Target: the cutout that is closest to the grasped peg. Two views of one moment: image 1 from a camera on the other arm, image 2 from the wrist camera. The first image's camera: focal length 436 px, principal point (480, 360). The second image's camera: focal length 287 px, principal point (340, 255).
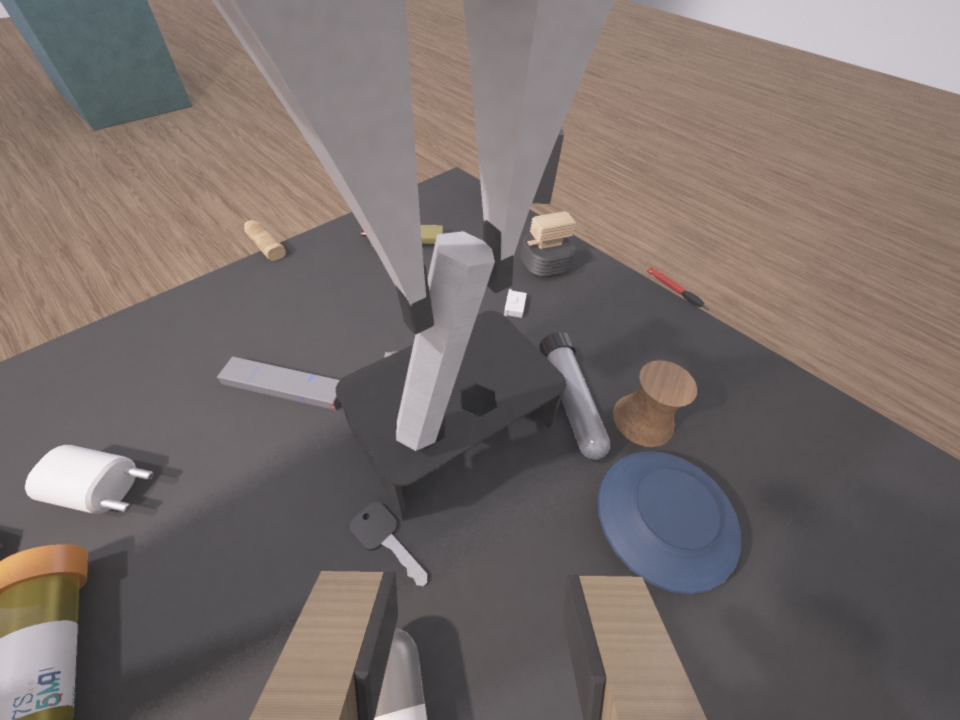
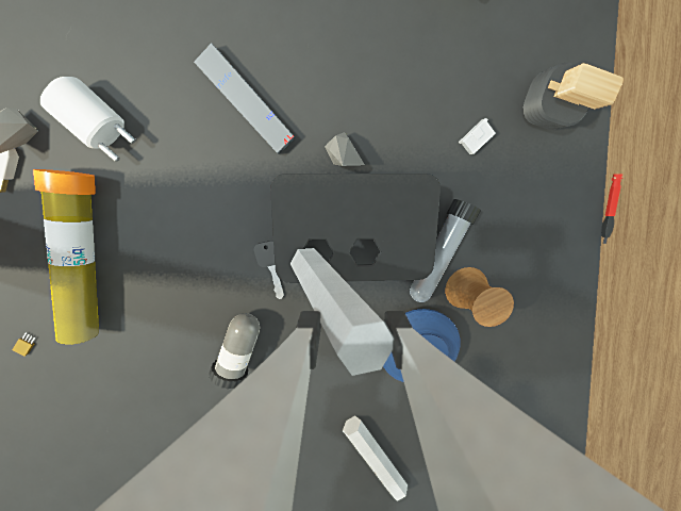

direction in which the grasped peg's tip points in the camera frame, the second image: [-0.31, -0.26, 0.92]
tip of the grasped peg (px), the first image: (415, 432)
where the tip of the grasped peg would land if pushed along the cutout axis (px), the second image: (306, 258)
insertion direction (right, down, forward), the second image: [-0.07, -0.25, 0.97]
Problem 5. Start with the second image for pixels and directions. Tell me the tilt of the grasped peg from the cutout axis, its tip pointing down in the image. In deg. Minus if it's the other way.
-1
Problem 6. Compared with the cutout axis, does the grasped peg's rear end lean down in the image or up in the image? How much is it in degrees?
1° down
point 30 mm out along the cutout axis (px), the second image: (317, 264)
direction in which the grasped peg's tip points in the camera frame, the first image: [-0.26, 0.69, 0.67]
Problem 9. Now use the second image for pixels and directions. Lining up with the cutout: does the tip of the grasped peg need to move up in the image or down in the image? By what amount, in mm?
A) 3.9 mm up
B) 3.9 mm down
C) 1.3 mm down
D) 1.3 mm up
A
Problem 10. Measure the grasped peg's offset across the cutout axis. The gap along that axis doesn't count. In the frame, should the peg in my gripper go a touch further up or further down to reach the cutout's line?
up
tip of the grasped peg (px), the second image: (306, 262)
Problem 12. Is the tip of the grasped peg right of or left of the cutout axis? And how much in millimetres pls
7.8 mm left
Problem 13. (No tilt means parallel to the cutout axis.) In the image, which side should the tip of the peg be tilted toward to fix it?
Right
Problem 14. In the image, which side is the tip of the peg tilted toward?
Left
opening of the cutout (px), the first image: (425, 428)
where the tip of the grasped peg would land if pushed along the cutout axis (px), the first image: (416, 441)
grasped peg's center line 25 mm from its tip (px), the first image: (424, 401)
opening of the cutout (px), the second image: (317, 253)
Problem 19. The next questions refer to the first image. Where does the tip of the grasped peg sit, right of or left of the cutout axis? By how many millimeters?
5.4 mm left
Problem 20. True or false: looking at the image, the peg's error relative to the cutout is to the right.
False
